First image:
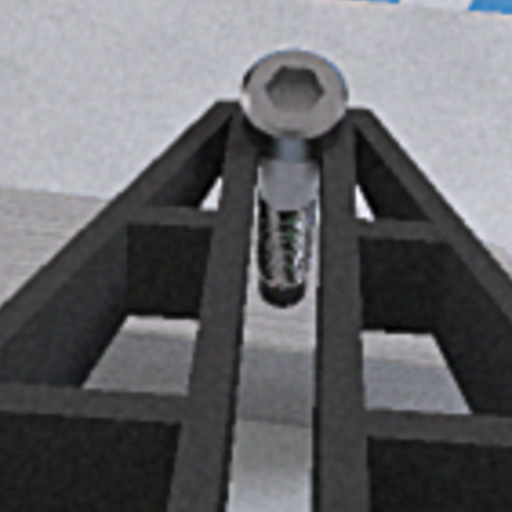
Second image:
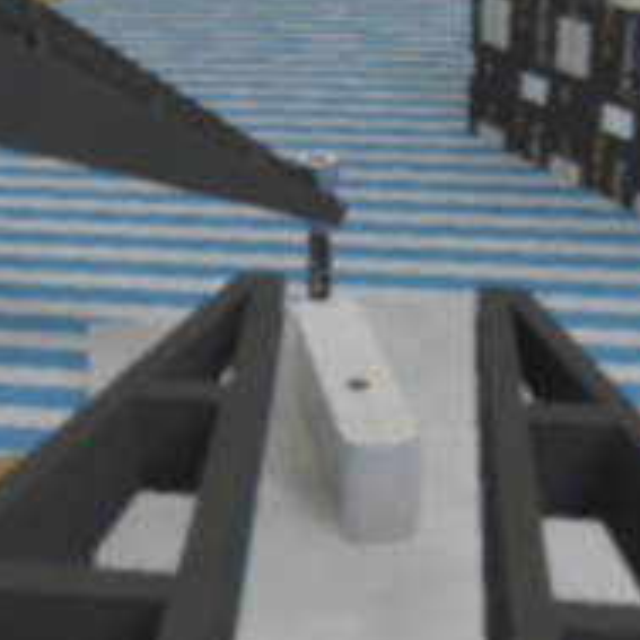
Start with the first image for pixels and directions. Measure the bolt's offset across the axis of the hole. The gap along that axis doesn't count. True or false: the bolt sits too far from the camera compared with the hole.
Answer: False
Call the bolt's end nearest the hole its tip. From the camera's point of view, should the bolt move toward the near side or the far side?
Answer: Toward the far side.
